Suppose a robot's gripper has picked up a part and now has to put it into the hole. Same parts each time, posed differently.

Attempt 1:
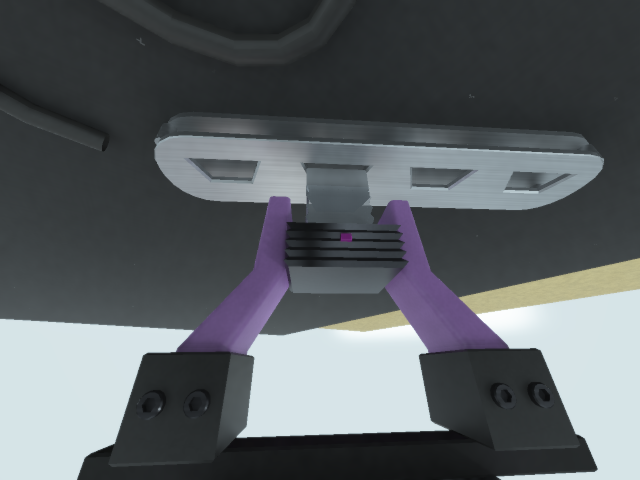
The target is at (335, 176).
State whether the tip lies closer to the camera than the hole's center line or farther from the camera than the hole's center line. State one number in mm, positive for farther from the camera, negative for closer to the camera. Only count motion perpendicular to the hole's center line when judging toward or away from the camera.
0.0
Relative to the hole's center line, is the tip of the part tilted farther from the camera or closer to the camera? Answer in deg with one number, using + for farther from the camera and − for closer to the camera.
0
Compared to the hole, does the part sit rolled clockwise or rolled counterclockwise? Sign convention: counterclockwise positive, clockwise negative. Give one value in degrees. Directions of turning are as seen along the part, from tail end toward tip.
0
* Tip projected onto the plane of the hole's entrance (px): (335, 176)
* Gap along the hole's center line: 0.5 mm

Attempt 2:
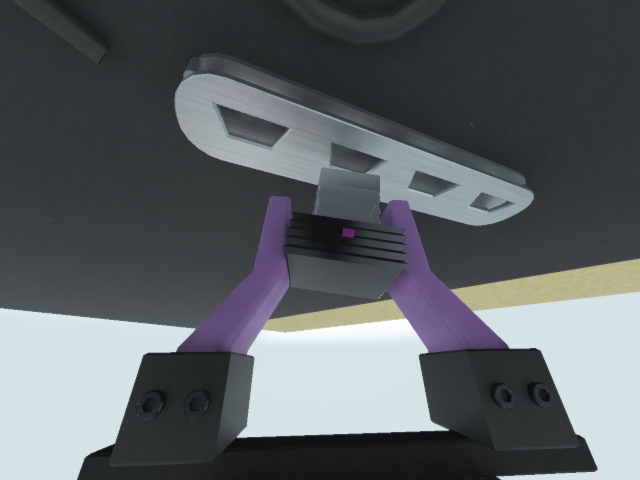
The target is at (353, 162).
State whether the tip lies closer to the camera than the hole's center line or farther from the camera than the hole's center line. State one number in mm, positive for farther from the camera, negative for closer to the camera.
-1.4
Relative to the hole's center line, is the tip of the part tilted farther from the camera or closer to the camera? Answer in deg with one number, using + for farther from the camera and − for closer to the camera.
5
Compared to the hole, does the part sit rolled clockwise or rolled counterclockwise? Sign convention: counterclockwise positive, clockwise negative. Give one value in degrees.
18
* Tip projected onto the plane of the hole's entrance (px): (347, 160)
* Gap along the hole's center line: 10.1 mm

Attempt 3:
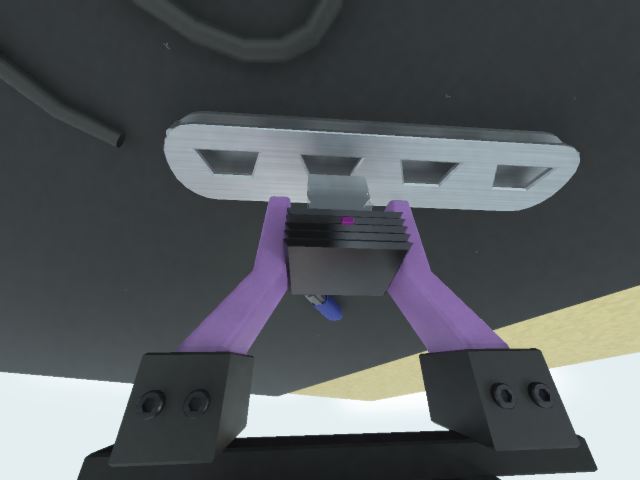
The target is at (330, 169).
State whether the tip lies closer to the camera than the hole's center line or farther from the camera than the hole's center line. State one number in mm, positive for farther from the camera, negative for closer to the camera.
2.5
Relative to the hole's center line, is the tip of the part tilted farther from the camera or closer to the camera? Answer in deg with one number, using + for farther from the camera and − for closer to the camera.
-1
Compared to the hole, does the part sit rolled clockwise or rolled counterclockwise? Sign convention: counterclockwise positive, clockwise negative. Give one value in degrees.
0
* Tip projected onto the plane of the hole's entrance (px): (334, 174)
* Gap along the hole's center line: 7.1 mm

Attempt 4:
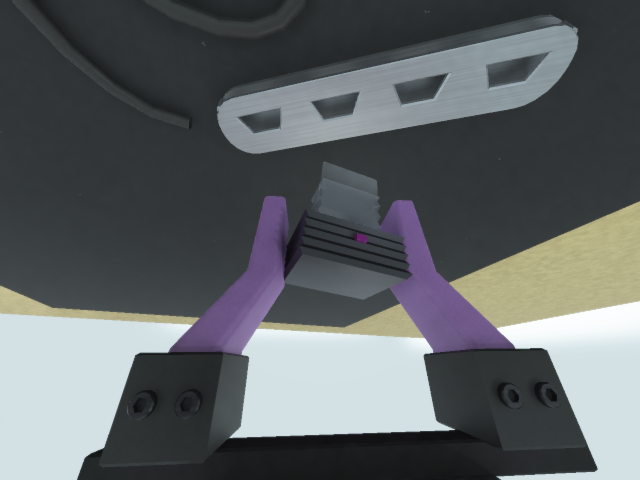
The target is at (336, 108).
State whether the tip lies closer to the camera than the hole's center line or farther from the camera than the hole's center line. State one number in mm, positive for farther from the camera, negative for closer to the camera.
-2.3
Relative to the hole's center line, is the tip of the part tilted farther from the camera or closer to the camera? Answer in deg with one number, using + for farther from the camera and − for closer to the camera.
0
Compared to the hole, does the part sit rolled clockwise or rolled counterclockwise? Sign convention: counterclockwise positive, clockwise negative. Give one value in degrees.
-31
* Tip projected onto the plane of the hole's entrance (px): (340, 103)
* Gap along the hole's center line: 52.0 mm

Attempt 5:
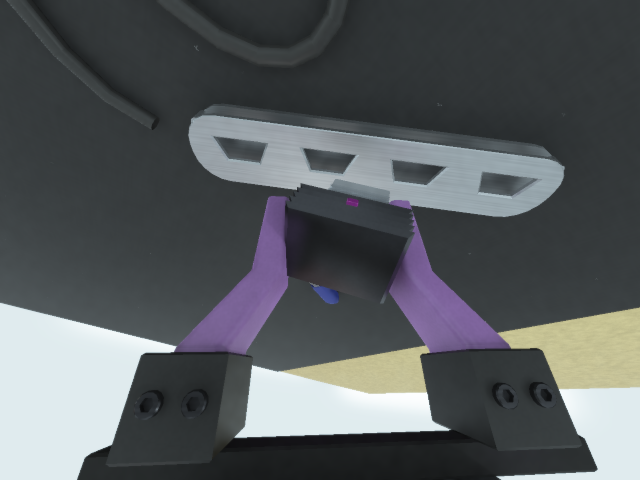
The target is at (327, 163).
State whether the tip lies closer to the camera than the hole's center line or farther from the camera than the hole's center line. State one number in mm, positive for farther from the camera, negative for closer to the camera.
0.6
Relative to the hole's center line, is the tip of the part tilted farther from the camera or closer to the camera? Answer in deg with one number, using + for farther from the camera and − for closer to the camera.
14
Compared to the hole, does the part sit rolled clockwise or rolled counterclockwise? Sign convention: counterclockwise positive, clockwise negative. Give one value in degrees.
0
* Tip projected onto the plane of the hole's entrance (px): (360, 167)
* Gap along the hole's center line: 19.3 mm
